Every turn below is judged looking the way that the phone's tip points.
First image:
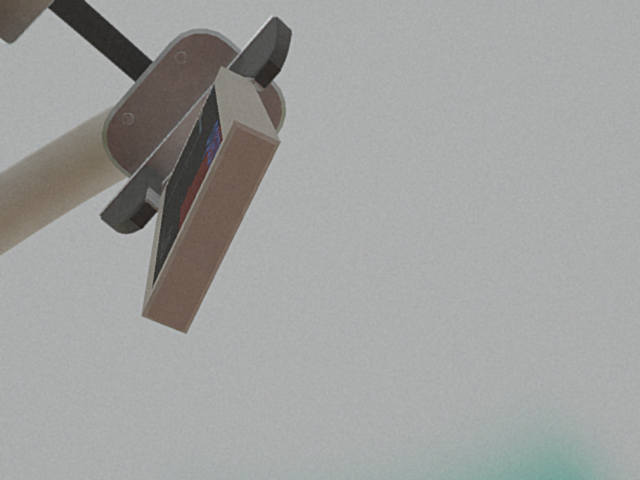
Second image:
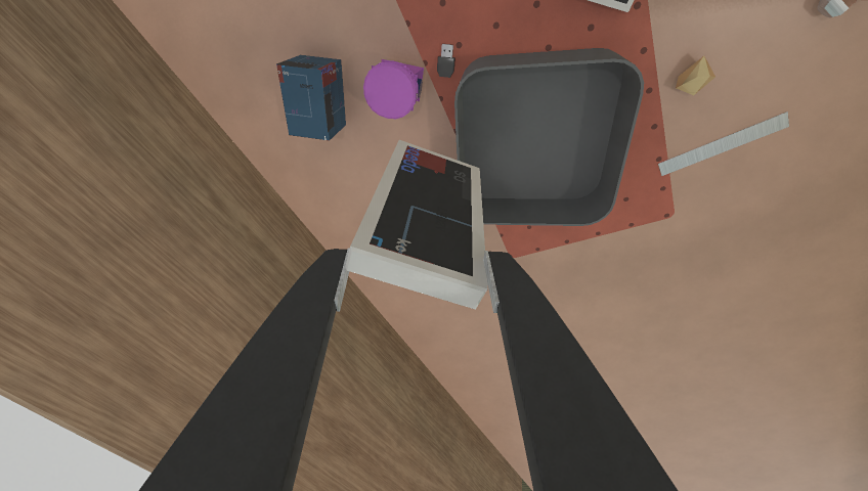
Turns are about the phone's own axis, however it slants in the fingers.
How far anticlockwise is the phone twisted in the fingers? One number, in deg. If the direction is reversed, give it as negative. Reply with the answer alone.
-16
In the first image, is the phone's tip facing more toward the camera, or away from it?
toward
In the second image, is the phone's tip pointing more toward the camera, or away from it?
away
